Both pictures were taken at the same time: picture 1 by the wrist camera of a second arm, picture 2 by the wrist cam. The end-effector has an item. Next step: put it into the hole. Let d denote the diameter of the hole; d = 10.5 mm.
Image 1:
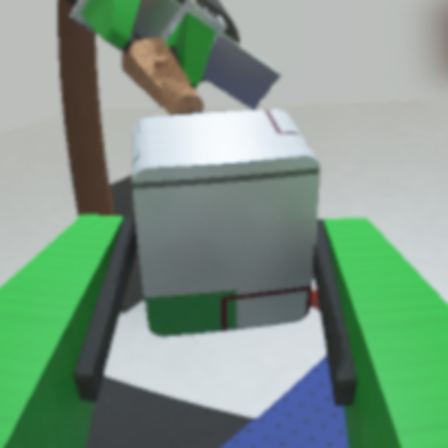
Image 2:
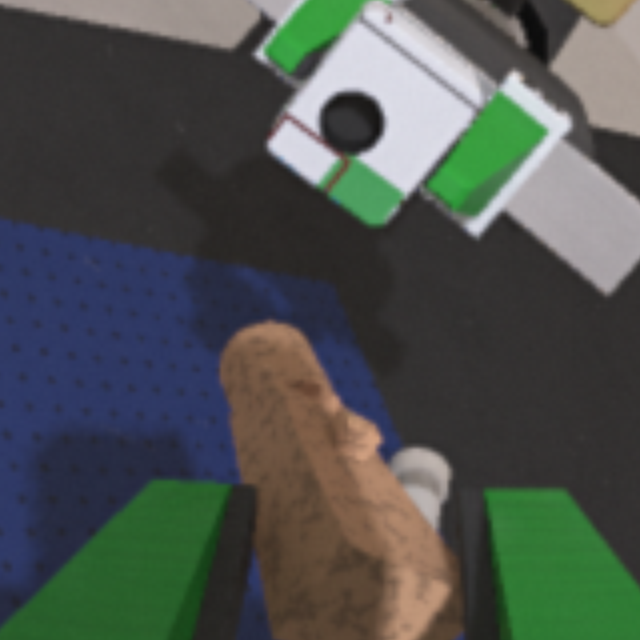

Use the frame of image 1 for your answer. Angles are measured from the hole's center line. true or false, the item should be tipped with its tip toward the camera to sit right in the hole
true
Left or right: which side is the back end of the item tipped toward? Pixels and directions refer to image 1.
Left
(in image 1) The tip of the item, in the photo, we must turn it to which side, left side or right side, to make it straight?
left
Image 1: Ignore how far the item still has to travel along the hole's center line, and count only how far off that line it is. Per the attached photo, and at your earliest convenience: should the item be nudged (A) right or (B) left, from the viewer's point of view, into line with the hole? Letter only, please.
A
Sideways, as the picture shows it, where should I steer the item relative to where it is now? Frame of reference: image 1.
Further right
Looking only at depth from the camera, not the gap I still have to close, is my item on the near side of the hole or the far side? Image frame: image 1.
It's on the far side.
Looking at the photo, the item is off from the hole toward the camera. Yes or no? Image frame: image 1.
No
